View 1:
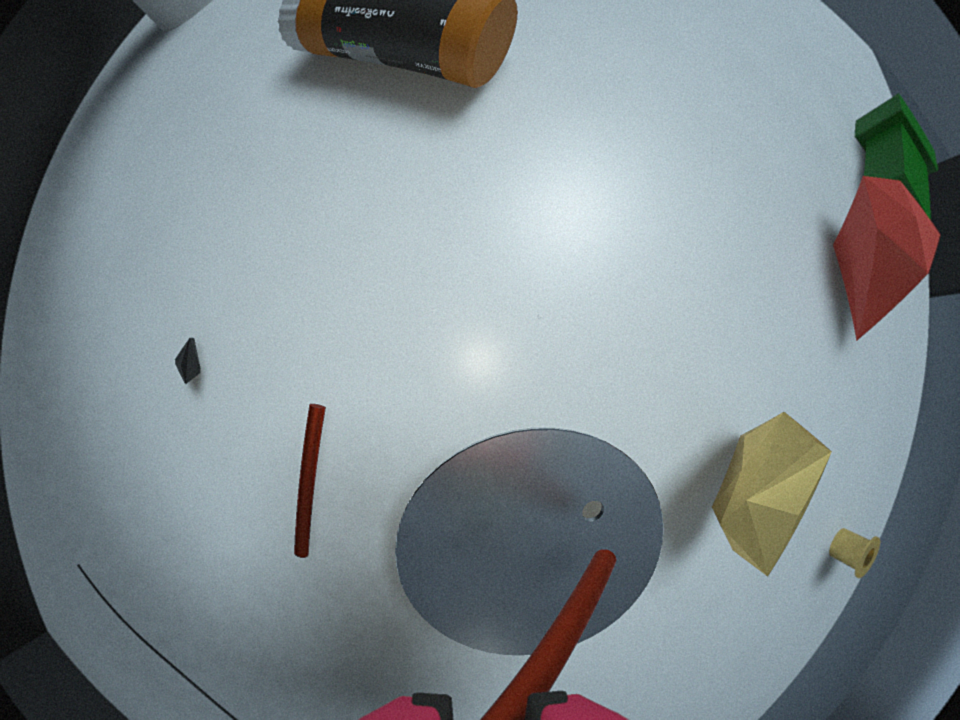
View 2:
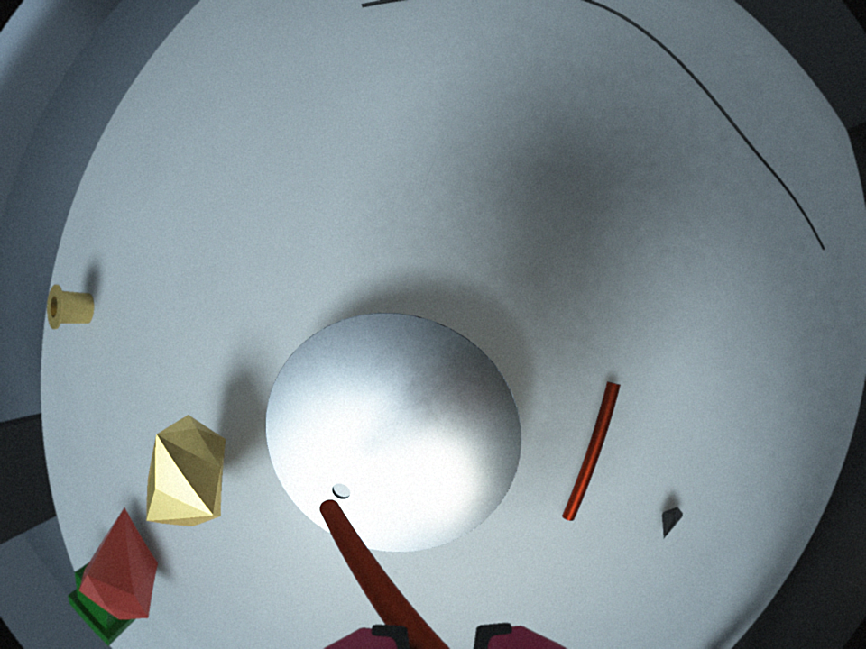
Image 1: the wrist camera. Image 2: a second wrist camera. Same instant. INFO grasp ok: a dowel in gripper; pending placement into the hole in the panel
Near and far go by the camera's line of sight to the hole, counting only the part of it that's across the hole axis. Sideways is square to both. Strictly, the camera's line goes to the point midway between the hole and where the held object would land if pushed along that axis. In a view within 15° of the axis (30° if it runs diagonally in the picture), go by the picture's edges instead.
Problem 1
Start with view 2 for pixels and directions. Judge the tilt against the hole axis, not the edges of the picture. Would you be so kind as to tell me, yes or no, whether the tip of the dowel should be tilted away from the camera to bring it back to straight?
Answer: No
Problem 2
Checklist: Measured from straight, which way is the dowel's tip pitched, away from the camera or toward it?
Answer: The tip is pitched 17° away from the camera.
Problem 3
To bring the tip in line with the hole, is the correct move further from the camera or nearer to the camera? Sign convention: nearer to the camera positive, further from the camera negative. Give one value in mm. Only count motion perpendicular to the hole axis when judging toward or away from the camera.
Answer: -6.3
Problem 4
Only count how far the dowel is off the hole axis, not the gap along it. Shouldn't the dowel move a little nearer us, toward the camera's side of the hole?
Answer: No
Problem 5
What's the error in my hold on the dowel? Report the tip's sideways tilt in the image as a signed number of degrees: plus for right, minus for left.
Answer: -27°
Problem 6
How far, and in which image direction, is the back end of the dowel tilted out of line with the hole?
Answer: 27° to the right
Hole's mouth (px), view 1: (593, 511)
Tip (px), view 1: (604, 559)
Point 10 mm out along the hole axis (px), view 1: (602, 523)
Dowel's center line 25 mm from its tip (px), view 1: (576, 612)
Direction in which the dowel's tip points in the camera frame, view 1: [0.53, -0.01, 0.85]
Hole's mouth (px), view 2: (341, 491)
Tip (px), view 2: (329, 508)
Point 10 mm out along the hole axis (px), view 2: (333, 504)
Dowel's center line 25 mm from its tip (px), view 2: (356, 554)
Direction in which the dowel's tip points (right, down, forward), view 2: [-0.53, 0.01, 0.85]
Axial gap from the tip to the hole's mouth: 21.4 mm
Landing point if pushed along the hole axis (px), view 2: (346, 478)
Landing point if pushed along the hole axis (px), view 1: (584, 527)
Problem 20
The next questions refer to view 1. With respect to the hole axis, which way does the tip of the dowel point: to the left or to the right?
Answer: Right
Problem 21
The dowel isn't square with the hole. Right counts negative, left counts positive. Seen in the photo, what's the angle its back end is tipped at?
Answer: 26°
